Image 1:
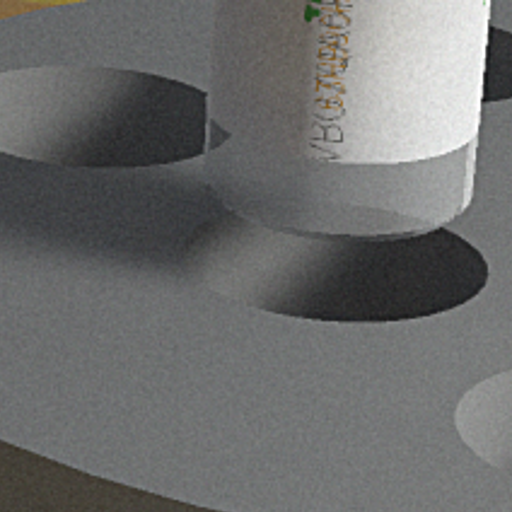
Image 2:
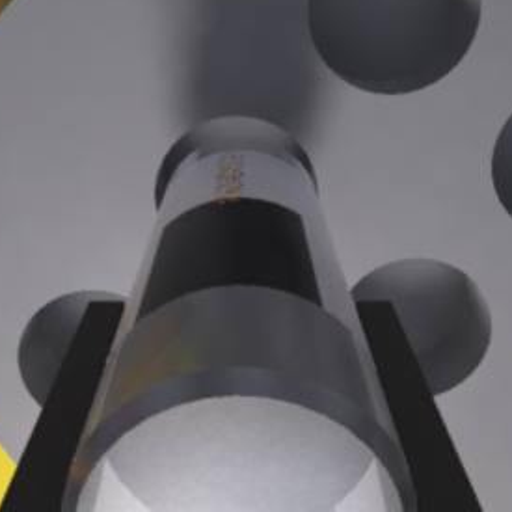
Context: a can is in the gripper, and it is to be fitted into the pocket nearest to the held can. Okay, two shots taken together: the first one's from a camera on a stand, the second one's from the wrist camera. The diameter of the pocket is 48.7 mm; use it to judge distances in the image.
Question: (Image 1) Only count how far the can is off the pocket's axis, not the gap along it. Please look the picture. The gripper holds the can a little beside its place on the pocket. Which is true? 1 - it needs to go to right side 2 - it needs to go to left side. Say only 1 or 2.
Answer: 1
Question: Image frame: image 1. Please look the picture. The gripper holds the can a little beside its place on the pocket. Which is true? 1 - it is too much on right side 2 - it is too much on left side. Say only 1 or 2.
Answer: 2
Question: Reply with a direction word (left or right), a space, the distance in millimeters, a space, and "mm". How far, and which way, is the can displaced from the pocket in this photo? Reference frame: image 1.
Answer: left 0.6 mm
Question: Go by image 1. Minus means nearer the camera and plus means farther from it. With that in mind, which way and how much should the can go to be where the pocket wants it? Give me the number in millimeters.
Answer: -1.5 mm
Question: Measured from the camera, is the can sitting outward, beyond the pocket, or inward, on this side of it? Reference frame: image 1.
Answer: Outward
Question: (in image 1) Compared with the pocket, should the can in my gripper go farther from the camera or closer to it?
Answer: It should go closer to the camera.
